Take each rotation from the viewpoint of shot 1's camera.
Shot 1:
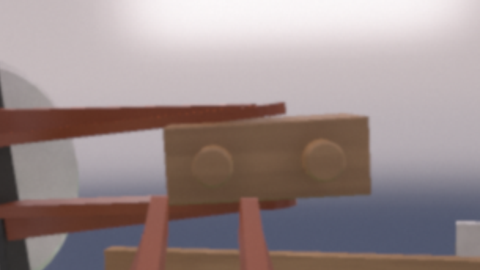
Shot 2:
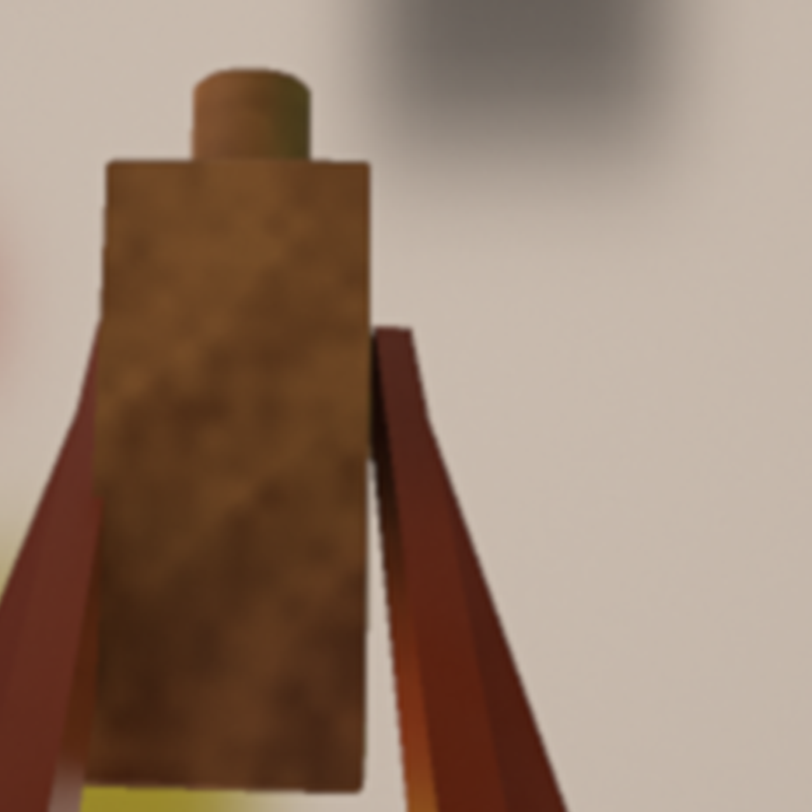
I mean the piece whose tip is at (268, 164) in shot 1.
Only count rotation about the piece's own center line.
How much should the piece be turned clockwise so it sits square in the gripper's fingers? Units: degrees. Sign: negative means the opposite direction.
-4
